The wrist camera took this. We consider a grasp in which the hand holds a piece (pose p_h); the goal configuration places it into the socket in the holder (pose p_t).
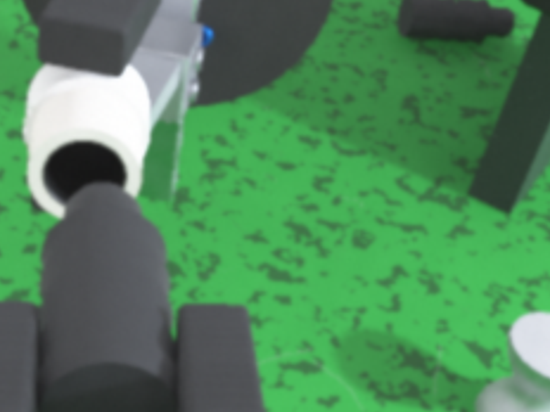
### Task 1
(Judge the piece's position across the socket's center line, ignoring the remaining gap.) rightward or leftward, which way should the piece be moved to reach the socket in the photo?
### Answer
leftward

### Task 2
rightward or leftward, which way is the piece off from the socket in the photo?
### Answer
rightward

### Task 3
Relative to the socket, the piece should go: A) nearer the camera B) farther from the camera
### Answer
B

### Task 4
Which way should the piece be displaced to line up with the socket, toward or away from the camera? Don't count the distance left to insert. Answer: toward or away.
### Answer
away

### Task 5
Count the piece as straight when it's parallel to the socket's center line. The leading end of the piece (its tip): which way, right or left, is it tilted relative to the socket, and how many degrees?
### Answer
Left, 1.6°

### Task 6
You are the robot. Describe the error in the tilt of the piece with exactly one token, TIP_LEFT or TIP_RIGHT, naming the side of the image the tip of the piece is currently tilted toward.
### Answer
TIP_LEFT
